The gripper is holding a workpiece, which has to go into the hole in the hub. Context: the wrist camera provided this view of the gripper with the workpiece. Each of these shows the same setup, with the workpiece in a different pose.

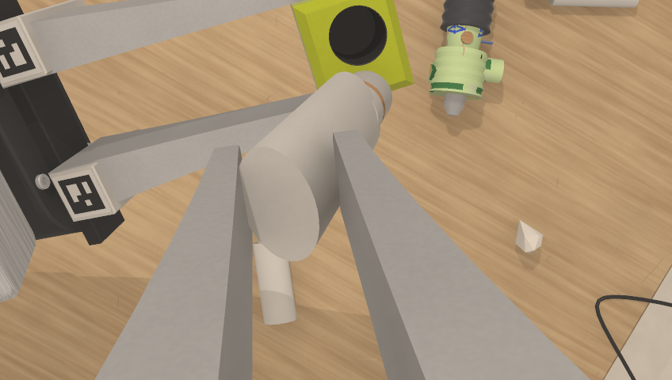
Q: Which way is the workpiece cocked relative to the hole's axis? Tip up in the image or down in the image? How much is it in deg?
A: Up, 3 degrees

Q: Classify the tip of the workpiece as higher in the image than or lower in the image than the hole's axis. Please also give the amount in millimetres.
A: Lower, 14.9 mm

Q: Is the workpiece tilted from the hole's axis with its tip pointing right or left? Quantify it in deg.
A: Right, 22 degrees

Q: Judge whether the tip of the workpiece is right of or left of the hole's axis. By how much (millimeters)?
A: Right, 1.9 mm
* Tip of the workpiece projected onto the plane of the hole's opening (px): (364, 94)

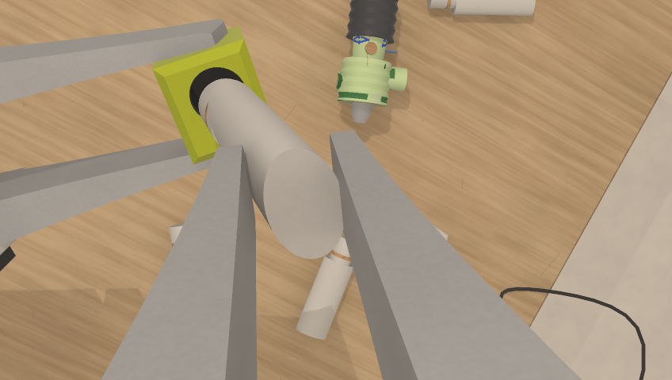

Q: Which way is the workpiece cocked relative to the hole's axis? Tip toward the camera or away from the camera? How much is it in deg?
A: Away, 1 degree

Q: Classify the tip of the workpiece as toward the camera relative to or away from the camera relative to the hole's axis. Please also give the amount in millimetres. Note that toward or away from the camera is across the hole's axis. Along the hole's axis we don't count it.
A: Away, 0.8 mm

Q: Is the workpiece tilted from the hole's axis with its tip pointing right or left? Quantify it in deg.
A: Left, 9 degrees

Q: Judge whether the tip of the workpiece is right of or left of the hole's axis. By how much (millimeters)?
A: Right, 1.5 mm
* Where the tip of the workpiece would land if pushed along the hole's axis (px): (224, 97)

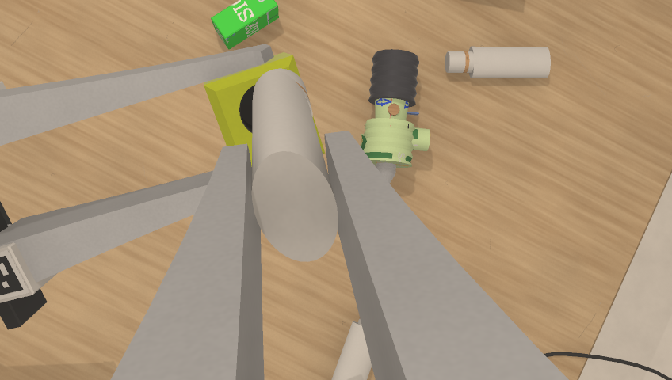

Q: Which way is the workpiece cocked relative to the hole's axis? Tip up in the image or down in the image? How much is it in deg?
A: Up, 10 degrees

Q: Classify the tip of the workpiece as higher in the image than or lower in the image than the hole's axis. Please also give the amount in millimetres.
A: Higher, 4.5 mm

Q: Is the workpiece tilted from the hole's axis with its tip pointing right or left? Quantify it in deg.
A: Right, 4 degrees

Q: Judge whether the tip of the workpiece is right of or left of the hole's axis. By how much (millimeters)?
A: Right, 3.0 mm
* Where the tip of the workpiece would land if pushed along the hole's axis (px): (278, 92)

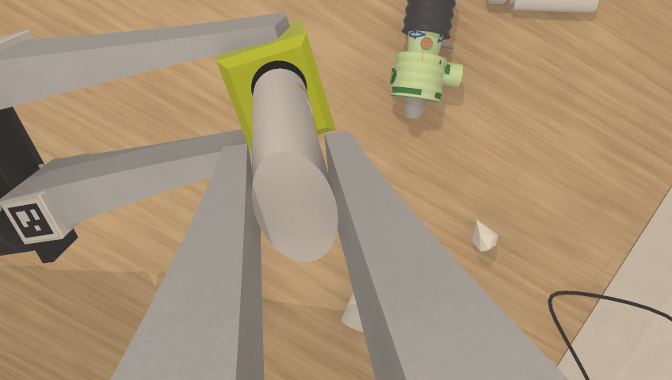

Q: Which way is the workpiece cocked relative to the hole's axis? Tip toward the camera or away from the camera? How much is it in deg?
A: 0 degrees

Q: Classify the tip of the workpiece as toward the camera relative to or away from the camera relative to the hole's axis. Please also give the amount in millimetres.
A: 0.0 mm

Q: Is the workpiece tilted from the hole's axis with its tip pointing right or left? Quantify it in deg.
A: 0 degrees

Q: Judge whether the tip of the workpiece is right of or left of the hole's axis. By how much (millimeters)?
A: 0.0 mm
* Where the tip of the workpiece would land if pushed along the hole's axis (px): (279, 88)

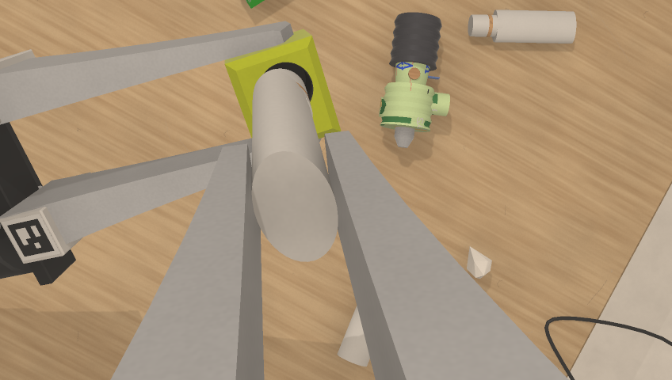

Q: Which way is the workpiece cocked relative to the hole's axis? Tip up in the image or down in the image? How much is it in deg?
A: Up, 5 degrees

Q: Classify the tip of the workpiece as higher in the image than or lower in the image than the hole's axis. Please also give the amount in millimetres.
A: Higher, 0.5 mm

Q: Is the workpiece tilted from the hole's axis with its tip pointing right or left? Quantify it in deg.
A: Right, 2 degrees

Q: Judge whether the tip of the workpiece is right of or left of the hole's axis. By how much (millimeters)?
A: Left, 2.3 mm
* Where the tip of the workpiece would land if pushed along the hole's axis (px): (277, 88)

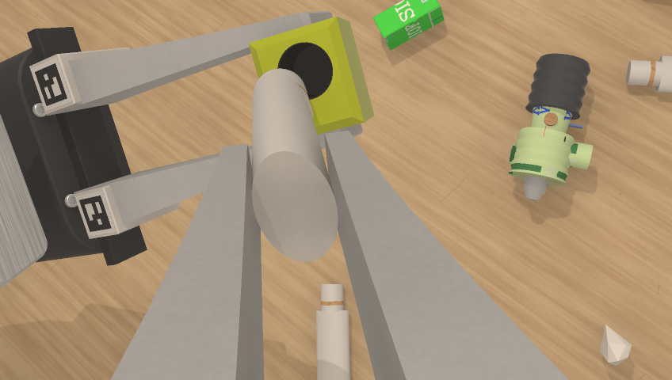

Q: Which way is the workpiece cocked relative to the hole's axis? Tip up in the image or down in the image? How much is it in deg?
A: Up, 13 degrees

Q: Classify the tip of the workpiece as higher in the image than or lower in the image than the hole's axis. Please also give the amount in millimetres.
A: Lower, 5.7 mm

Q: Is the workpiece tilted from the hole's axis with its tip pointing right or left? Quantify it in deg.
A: Left, 17 degrees

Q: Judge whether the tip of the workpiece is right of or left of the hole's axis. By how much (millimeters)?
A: Left, 5.8 mm
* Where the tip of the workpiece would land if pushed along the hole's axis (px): (283, 93)

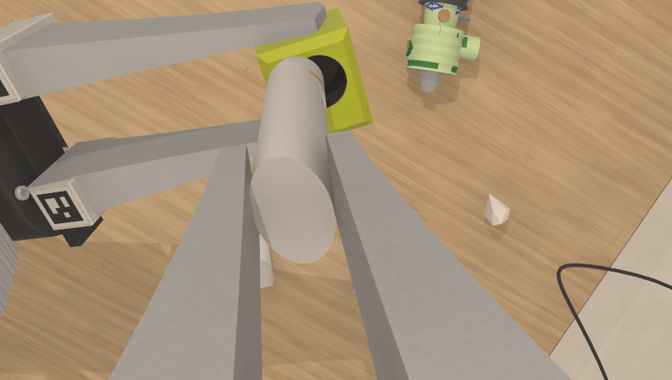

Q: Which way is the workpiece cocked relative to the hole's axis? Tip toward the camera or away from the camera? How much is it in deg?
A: Away, 2 degrees

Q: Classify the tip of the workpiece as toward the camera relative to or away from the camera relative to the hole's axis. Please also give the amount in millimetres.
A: Toward, 2.7 mm

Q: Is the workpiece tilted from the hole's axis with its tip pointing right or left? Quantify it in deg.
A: Right, 4 degrees

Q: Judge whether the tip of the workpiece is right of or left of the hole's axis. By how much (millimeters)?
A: Left, 5.4 mm
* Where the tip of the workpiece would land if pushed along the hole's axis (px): (296, 78)

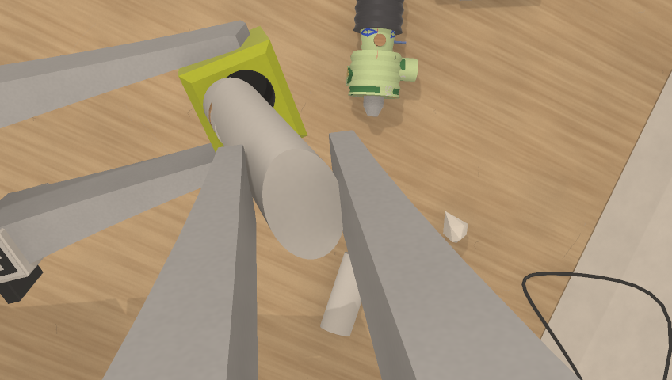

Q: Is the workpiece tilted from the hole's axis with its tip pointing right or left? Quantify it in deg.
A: Left, 7 degrees

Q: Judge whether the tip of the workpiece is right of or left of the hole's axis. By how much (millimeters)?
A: Left, 4.4 mm
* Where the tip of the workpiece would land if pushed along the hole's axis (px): (229, 101)
